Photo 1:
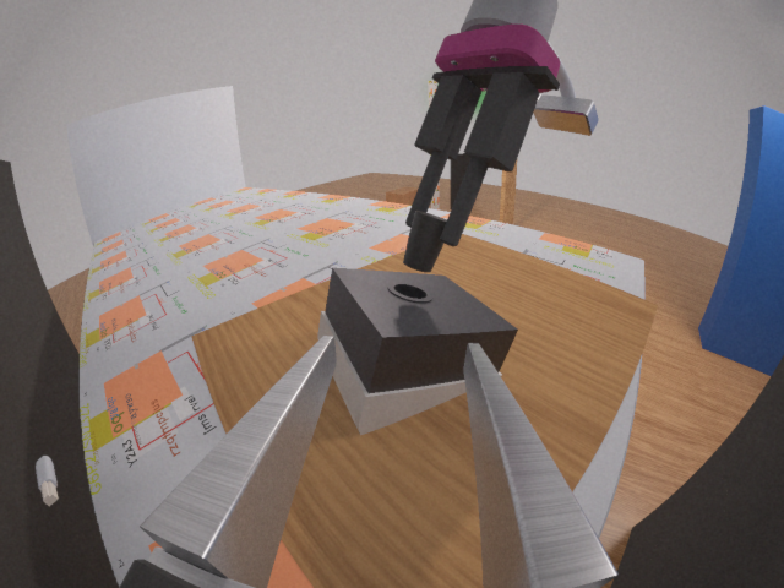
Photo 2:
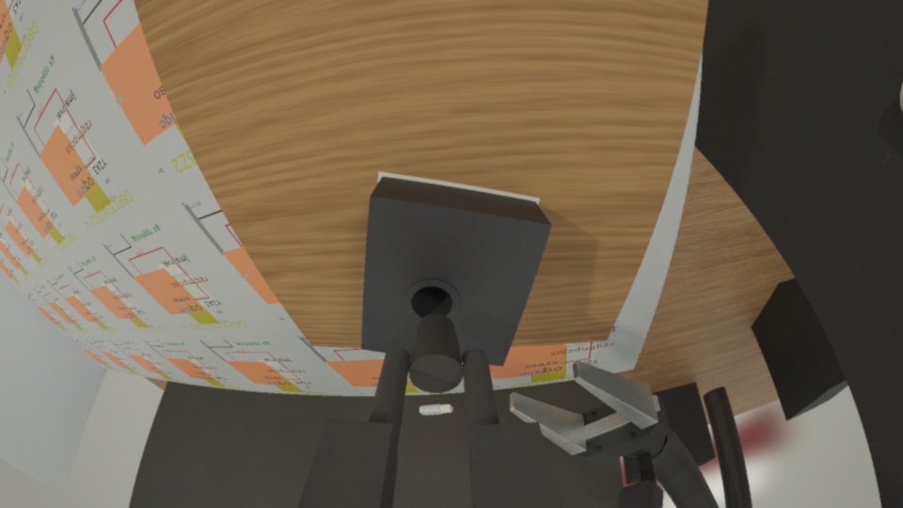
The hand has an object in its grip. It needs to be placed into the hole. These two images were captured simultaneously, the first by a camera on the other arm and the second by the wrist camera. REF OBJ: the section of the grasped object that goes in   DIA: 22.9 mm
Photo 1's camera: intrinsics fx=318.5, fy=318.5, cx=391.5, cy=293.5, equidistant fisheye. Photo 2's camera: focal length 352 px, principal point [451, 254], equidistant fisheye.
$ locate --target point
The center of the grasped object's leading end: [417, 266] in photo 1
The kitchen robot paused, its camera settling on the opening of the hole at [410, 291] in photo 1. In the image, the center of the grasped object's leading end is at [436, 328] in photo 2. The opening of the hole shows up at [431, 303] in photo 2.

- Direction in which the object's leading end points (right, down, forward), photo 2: [-0.03, -0.41, 0.91]
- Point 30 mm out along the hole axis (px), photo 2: [430, 339]
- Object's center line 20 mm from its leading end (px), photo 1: [426, 238]
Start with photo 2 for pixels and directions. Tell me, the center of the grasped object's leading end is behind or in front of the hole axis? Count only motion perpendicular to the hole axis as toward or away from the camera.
Behind
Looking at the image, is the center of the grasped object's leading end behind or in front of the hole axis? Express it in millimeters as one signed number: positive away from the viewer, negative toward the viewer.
2.5
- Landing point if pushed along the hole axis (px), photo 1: [409, 292]
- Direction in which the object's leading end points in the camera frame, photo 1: [-0.29, 0.90, 0.34]
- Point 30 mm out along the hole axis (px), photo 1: [421, 249]
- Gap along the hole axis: 19.0 mm
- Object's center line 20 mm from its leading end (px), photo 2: [435, 353]
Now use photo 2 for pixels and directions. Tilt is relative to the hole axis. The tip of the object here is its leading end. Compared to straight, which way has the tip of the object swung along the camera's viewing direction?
Away from the camera
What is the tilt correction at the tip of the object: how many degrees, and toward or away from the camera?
4° toward the camera
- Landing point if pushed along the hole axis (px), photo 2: [436, 307]
